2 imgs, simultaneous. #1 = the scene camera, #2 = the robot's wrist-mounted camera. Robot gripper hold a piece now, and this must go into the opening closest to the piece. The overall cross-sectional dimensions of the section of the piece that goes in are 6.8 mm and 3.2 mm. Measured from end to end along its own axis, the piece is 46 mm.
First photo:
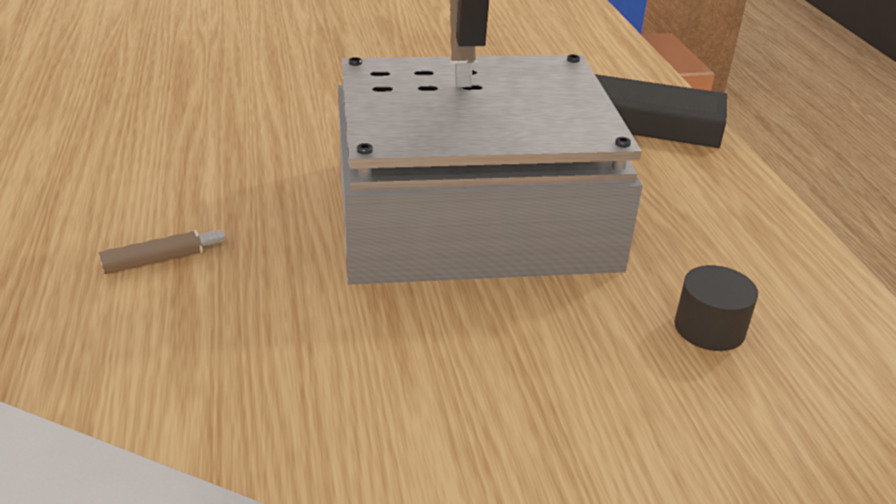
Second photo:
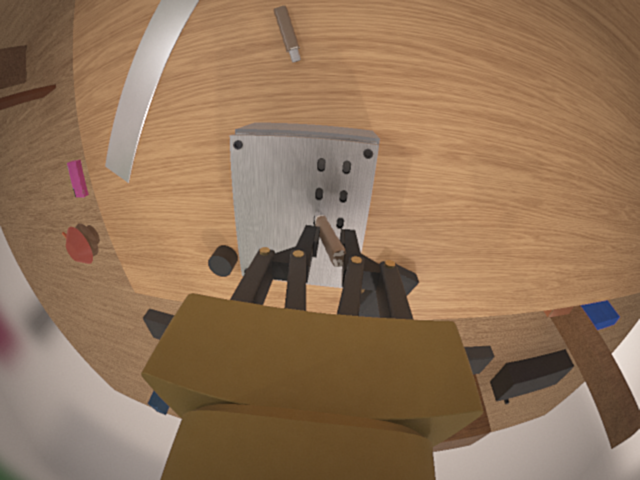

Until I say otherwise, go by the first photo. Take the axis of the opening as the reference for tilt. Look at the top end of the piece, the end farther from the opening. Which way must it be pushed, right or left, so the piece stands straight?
Right
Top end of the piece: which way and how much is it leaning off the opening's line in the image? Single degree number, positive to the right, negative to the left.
-4.2°
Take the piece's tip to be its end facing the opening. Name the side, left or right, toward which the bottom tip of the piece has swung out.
right
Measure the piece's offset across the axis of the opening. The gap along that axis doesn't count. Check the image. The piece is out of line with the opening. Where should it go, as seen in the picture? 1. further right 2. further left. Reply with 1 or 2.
1
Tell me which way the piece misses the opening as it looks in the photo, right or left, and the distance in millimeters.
Left, 3.5 millimeters
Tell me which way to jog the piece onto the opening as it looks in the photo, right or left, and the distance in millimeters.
Right, 3.5 millimeters
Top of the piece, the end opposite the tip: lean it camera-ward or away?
Camera-ward
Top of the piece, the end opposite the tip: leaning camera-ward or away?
Away
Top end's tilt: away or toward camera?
away
